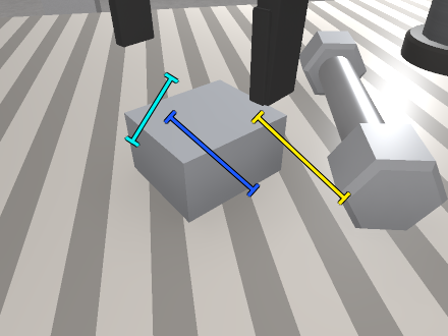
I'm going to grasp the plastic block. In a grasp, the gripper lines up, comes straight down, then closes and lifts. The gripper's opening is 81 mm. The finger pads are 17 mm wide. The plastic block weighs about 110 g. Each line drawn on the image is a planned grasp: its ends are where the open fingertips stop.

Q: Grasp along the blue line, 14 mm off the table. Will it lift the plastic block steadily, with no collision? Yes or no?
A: Yes
